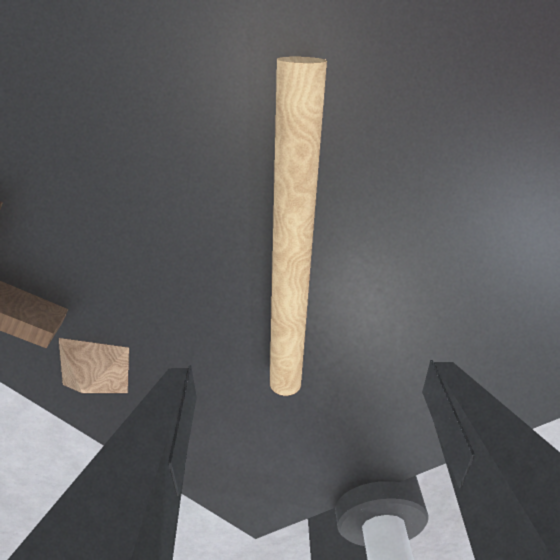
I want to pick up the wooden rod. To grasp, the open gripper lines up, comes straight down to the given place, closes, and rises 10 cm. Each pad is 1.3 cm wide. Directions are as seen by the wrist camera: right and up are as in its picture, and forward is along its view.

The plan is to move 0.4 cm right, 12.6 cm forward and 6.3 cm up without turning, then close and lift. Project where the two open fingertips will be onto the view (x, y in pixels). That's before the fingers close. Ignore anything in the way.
(243, 221) and (358, 219)

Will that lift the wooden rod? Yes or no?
Yes

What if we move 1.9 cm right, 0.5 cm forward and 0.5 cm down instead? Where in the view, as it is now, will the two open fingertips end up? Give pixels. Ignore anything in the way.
(262, 395) and (485, 390)
